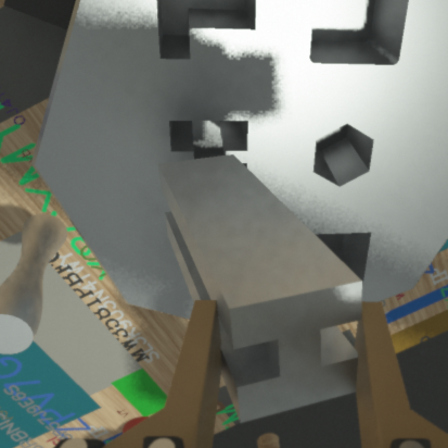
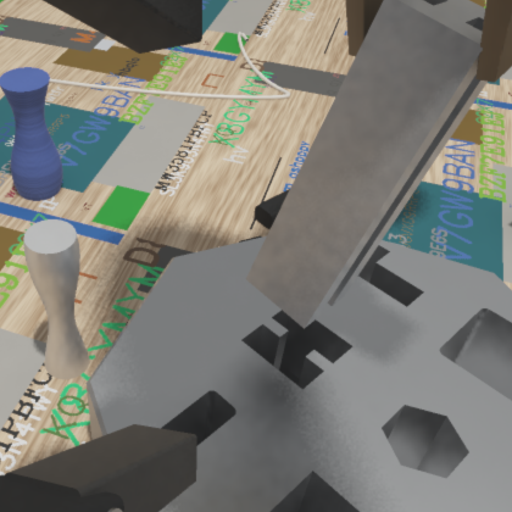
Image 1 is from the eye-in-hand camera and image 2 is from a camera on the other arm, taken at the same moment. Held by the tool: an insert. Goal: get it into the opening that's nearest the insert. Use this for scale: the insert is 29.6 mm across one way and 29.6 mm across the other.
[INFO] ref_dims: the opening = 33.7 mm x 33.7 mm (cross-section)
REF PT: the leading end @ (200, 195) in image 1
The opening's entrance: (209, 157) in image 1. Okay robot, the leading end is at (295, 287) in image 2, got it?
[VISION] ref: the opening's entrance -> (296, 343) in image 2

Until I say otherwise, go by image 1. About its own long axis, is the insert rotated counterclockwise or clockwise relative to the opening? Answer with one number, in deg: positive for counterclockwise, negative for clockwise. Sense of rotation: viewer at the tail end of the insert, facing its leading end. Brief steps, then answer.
Across its leading end, its midline runs from (162, 200) to (236, 189)
Matched to the opening, that would run from (162, 198) to (236, 192)
So it's rolled about 4° counterclockwise
=> 4
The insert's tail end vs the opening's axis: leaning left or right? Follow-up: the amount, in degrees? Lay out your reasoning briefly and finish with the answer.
Leading end at (200, 195)
50 mm back along its center line: (230, 242)
If it were straight, that would be at (204, 265)
The difference has a component of 27.1 px right
At about 3.12 px/mm, that's 27.1 / 3.12 = 8.7 mm
Its tail end leans asin(8.7 / 50) = 10° that way, so its leading end points left
=> right, 10°
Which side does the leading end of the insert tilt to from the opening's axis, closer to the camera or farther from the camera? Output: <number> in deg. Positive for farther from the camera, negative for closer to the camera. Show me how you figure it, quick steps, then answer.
Leading end at (200, 195)
50 mm back along its center line: (230, 242)
If it were straight, that would be at (204, 265)
The difference has a component of 18.9 px closer to the camera
At about 2.6 px/mm, that's 18.9 / 2.6 = 7.3 mm
Its tail end leans asin(7.3 / 50) = 8° that way, so its leading end points farther from the camera
=> 8
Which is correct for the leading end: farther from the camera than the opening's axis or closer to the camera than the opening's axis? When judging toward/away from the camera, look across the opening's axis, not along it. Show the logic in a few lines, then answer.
Image 1: leading end at (200, 195), opening at (209, 157)
Image 2: leading end at (295, 287), opening at (296, 343)
Let g be the gap along the axis, d the offset away from image 1's camera, and s the offset to the right in image 1
s ≈ -5.4 mm
In image 1 it looks 14.5 mm out along the axis: 0.4 g + 0.92 d + 0.02 s = 14.5
In image 2 it looks 21.1 mm out along the axis: 0.66 g - 0.68 d - 0.32 s = 21.1
Solving: g = 31.6 mm, d = 2.2 mm
=> farther
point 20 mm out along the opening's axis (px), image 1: (212, 176)
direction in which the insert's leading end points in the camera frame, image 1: [-0.33, -0.38, 0.86]
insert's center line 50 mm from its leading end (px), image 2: (351, 191)
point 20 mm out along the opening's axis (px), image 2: (304, 312)
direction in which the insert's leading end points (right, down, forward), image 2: [-0.23, 0.69, 0.68]
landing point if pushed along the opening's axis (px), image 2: (283, 339)
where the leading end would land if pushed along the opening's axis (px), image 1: (198, 162)
